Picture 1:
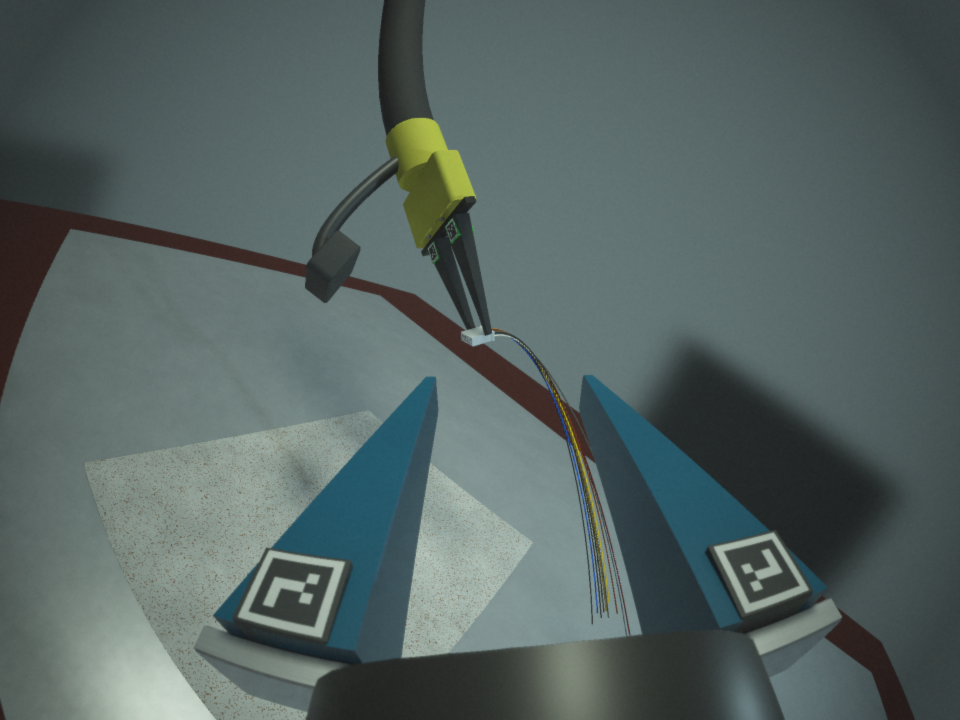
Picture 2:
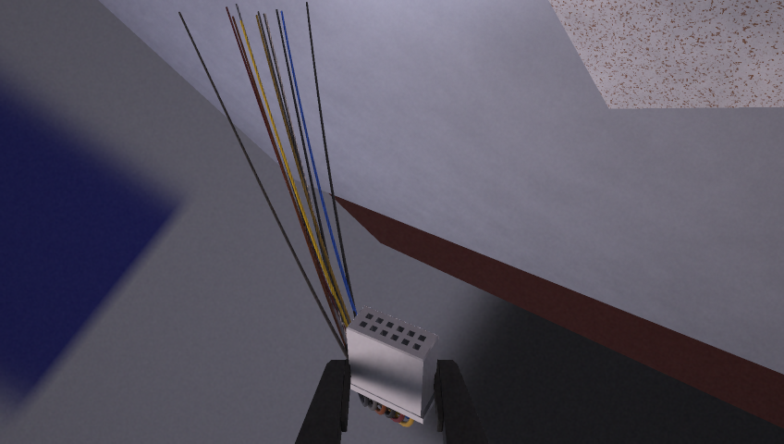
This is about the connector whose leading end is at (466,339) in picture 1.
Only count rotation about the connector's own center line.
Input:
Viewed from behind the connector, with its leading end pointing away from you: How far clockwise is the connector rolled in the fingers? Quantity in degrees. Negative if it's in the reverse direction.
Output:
-28.5
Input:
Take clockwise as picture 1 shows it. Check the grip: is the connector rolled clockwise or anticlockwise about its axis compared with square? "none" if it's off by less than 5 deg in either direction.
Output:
clockwise
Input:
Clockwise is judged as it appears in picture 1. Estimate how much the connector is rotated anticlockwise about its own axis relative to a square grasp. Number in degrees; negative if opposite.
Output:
-28.5
